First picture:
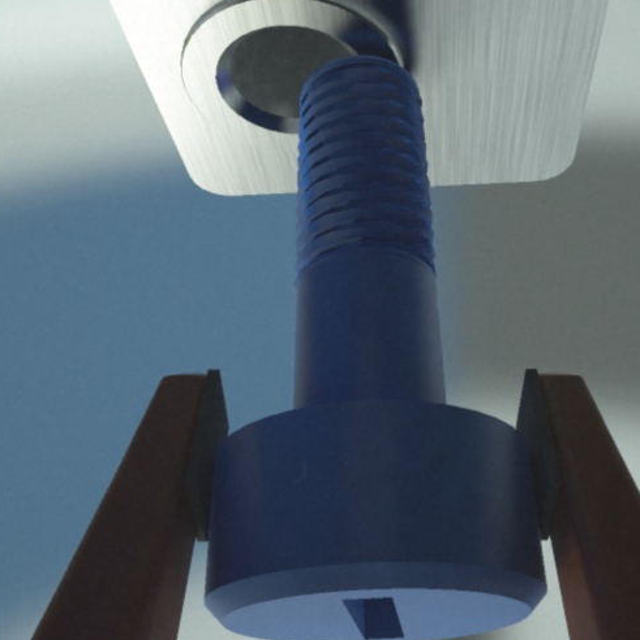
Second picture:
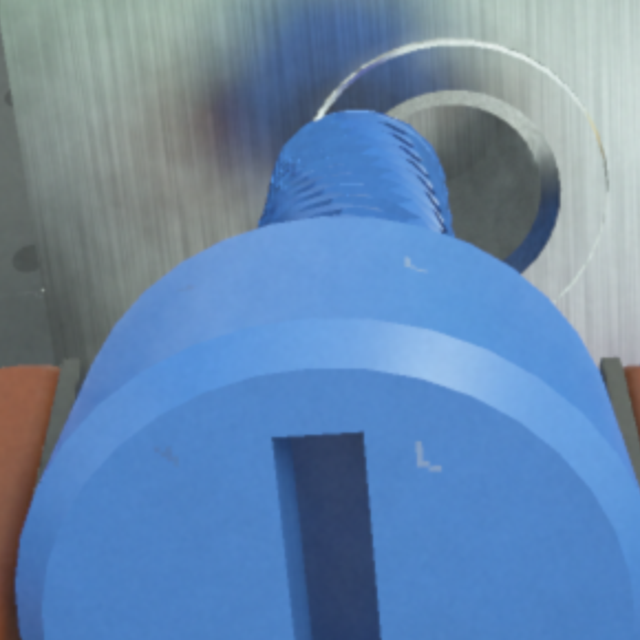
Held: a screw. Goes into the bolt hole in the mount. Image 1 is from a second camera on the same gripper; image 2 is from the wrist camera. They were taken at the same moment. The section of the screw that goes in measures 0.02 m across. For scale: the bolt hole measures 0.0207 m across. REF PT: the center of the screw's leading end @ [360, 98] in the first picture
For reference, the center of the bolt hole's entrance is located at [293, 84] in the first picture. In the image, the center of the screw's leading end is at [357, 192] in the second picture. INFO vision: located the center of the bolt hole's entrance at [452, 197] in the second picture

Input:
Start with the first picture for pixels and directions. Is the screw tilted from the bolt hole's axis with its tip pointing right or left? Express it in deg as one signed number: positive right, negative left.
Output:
-1

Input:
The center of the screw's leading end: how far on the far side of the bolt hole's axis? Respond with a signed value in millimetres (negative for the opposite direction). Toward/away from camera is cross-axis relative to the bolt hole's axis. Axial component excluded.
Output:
0.5

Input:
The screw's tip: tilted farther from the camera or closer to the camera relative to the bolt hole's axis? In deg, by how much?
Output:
farther, 3°

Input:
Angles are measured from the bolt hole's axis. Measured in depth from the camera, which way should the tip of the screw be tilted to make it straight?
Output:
Toward the camera

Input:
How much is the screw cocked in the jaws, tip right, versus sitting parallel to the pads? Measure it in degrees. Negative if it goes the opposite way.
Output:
-2
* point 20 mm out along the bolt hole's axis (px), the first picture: [287, 184]
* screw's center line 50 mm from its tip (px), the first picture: [369, 379]
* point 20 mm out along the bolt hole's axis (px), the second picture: [468, 254]
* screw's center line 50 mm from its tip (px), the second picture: [348, 397]
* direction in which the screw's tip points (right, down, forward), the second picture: [0.02, -0.35, 0.94]
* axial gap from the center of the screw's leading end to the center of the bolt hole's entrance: 1.9 mm
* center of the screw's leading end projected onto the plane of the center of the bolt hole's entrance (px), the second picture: [357, 187]
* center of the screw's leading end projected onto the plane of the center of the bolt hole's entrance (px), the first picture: [360, 89]
